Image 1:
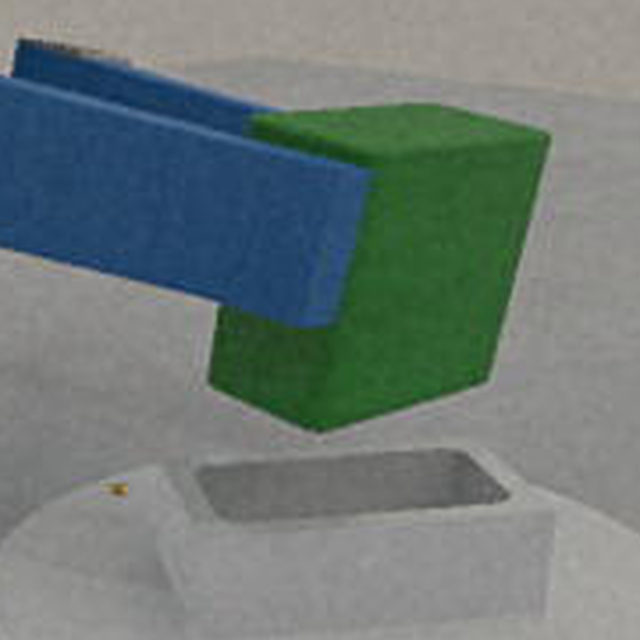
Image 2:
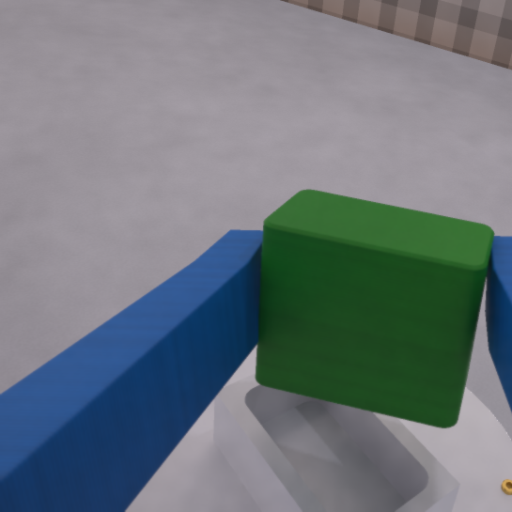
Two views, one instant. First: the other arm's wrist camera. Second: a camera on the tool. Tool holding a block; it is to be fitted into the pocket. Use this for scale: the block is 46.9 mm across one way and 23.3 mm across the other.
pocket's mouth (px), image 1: [348, 483]
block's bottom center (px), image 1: [351, 383]
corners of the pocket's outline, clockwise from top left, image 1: [187, 467], [459, 446], [520, 501], [222, 525]
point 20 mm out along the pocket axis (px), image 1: [355, 367]
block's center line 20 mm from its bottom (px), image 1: [378, 258]
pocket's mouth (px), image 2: [333, 436]
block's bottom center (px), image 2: [365, 376]
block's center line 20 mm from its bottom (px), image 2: [374, 303]
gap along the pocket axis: 19.1 mm
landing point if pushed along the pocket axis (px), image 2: [355, 432]
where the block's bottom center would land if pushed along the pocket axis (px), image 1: [344, 496]
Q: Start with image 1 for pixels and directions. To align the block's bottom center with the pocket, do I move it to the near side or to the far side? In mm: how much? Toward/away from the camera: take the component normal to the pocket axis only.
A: far side, 5.5 mm
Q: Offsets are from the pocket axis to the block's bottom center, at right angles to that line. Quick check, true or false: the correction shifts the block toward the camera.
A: False
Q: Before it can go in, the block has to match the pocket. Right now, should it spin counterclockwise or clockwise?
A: clockwise
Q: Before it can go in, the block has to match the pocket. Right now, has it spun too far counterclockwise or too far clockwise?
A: counterclockwise
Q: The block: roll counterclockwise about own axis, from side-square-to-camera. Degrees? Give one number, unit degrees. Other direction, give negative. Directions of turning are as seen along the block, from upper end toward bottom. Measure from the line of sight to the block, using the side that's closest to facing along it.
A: -33
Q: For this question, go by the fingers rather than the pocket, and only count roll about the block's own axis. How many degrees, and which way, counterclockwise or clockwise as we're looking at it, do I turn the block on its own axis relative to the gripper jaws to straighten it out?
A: 9 degrees counterclockwise
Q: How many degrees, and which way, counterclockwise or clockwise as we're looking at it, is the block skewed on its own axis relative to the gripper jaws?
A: 9 degrees clockwise
